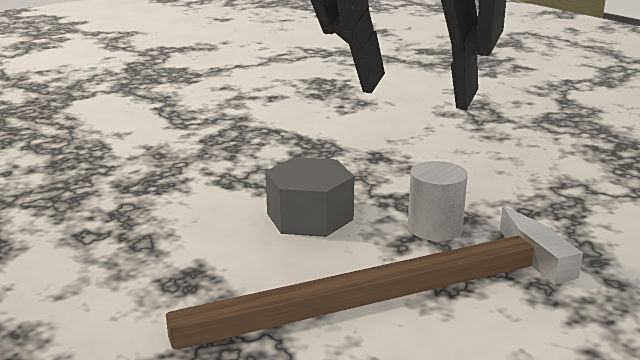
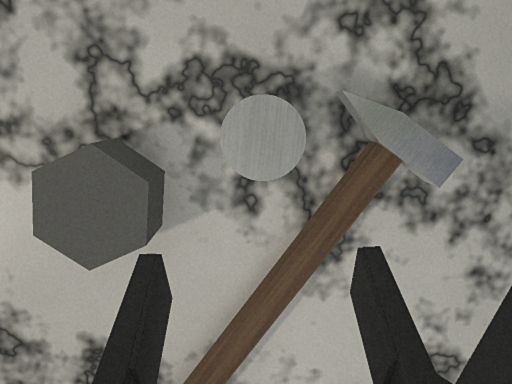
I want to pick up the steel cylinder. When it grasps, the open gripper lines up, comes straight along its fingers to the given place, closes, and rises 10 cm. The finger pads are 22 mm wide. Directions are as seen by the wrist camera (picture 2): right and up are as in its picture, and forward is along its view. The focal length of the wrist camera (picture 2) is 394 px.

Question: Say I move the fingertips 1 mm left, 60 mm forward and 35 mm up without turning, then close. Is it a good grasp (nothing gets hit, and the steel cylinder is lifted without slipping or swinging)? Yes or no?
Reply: No

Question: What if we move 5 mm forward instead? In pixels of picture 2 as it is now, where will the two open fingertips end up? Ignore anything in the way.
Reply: (171, 273) and (349, 267)

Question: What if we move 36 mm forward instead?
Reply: (187, 257) and (331, 252)

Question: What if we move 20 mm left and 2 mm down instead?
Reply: (104, 281) and (290, 275)
